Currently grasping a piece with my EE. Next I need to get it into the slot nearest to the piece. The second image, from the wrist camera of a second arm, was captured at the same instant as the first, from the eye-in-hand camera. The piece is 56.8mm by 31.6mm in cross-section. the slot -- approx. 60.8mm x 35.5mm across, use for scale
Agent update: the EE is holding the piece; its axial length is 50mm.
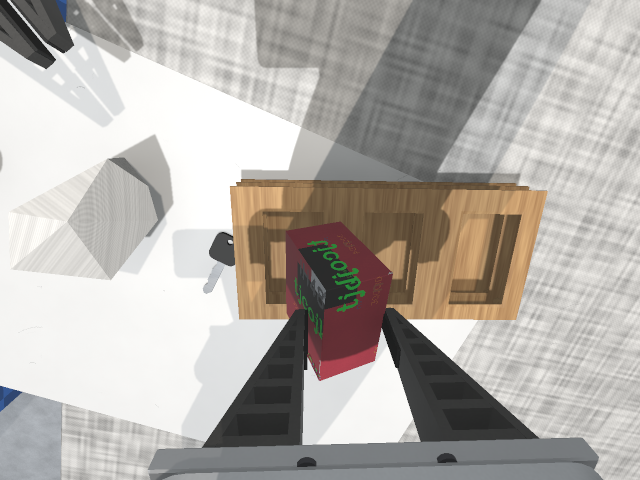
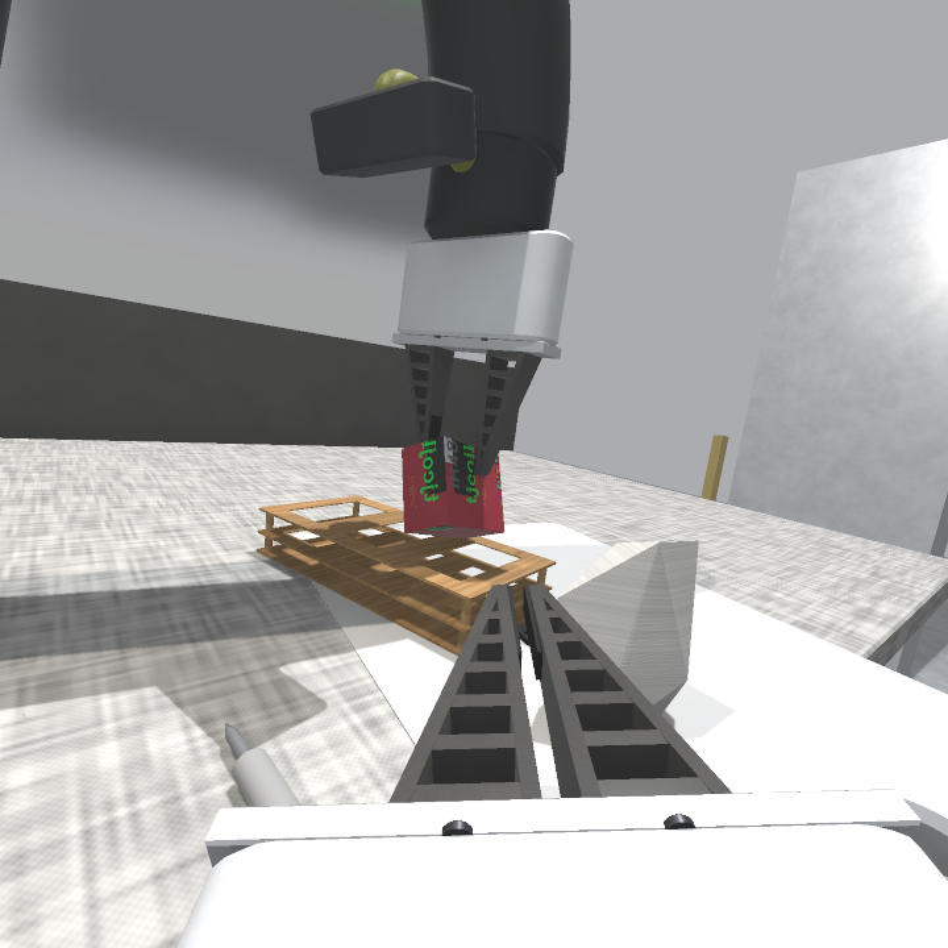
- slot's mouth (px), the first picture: (293, 260)
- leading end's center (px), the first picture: (311, 269)
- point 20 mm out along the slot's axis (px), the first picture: (291, 274)
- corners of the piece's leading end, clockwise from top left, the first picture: (285, 230), (340, 221), (333, 299), (286, 312)
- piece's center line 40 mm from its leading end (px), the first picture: (344, 316)
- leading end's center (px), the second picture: (456, 532)
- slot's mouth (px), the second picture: (469, 558)
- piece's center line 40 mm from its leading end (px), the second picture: (453, 467)
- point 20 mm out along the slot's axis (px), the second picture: (473, 525)
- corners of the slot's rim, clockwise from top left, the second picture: (410, 559), (476, 541), (522, 556), (460, 579)
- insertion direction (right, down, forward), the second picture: [-0.12, 0.98, 0.17]
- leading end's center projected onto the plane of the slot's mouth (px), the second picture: (454, 552)
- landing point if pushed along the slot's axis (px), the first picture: (311, 260)

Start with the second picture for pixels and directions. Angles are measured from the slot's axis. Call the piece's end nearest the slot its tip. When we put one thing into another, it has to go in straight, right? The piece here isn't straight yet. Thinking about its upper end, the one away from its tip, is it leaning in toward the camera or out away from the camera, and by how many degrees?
Out away from the camera, 24 degrees.

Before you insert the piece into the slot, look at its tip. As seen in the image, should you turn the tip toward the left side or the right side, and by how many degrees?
The left side, 10 degrees

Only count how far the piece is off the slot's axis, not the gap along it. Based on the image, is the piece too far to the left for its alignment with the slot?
Yes

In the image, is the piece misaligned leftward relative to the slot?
Yes

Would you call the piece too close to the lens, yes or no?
No

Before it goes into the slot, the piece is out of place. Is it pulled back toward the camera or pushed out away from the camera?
Pushed out

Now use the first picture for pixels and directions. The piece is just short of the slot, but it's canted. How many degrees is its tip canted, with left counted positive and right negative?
+23°

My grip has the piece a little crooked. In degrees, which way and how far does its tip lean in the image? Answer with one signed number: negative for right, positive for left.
23°
